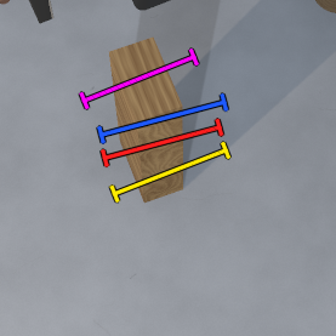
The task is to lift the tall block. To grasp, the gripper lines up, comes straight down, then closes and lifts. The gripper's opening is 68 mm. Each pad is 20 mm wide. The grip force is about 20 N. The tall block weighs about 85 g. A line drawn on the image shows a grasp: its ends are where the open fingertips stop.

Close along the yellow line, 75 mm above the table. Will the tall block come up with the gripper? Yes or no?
No
